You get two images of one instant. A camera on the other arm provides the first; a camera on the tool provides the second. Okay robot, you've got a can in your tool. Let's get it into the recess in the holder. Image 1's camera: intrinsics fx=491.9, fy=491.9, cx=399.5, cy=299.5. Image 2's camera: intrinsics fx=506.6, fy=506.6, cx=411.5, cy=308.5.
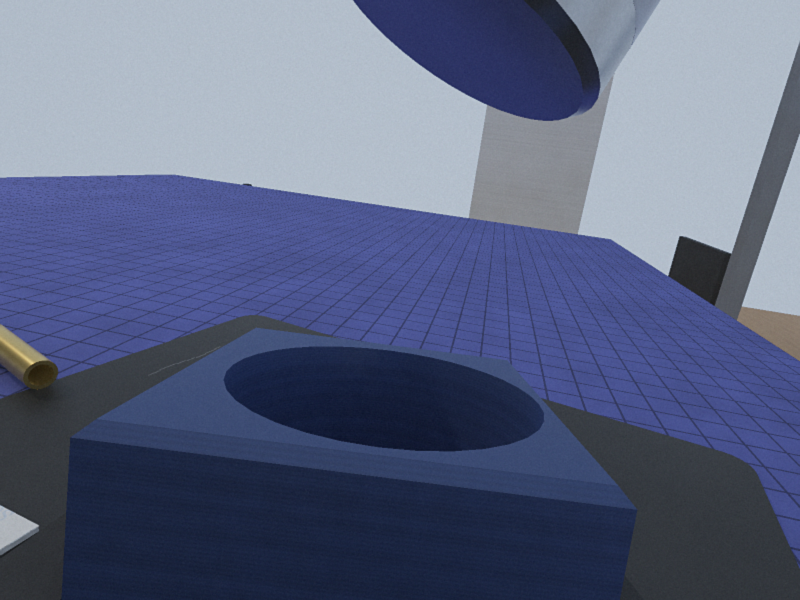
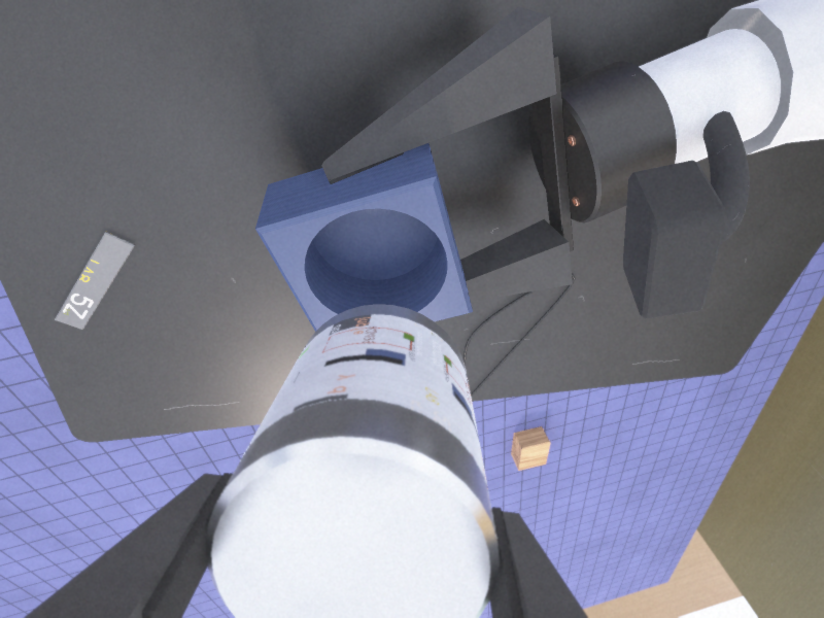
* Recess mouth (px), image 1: (386, 383)
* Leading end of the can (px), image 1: (453, 38)
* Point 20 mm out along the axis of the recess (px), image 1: (398, 290)
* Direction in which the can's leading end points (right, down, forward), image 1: [-0.52, 0.85, 0.13]
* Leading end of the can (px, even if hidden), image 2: (382, 382)
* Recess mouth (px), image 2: (376, 271)
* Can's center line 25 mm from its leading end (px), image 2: (376, 420)
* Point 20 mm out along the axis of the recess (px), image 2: (377, 299)
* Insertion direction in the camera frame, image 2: [-0.07, -0.67, 0.74]
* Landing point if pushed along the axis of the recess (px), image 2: (378, 262)
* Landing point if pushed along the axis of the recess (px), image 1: (406, 389)

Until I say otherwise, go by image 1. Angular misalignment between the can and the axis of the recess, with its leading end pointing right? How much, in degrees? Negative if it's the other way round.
-24

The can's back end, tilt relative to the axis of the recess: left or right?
Right

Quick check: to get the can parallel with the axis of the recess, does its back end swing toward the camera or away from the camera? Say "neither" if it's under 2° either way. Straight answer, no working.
neither

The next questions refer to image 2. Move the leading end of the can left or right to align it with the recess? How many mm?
1 mm left

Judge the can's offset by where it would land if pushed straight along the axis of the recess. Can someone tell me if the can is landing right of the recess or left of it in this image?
It's landing right of it.
